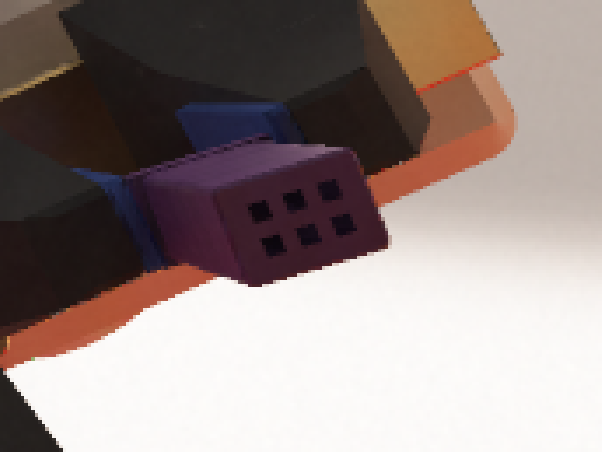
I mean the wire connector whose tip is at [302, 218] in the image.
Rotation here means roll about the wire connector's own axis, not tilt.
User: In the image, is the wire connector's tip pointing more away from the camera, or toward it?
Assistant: toward

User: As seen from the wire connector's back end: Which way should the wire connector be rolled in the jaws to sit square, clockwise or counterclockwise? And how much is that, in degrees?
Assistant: clockwise, 6.8°
